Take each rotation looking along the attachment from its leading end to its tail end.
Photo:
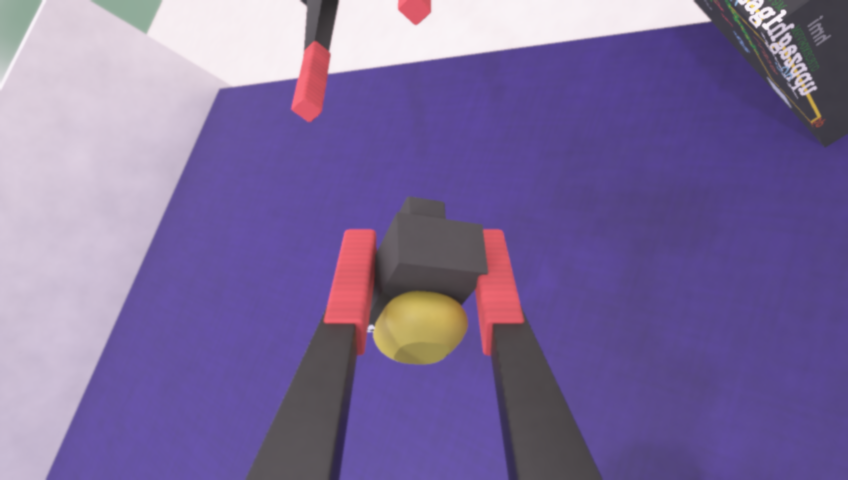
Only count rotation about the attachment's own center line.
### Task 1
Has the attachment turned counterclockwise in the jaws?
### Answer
Yes
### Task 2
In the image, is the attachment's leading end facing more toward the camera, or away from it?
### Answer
Away
